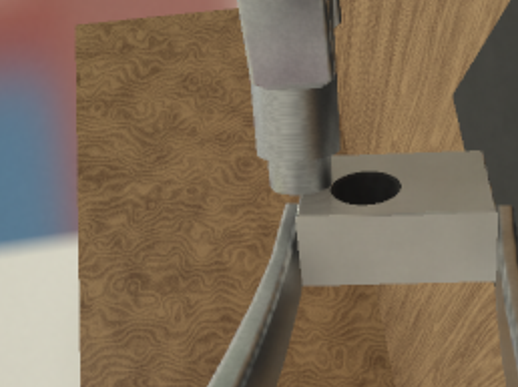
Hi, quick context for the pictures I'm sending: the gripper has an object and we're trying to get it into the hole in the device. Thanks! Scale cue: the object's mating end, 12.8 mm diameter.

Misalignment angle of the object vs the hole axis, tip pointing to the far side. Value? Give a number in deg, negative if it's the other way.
-10
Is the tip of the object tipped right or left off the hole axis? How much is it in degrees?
1 degree left
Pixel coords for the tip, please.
(301, 185)
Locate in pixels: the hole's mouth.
(365, 187)
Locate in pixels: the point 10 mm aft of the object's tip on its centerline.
(298, 138)
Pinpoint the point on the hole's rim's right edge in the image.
(398, 184)
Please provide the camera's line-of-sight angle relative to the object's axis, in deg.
72
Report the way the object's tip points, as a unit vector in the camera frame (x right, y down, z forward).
[0.05, 0.97, 0.26]
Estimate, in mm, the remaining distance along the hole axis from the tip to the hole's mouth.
1.2 mm
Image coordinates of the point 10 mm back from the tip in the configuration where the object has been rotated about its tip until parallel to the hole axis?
(296, 140)
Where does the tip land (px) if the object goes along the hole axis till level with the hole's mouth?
(302, 190)
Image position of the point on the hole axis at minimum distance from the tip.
(365, 182)
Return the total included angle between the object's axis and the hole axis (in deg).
10
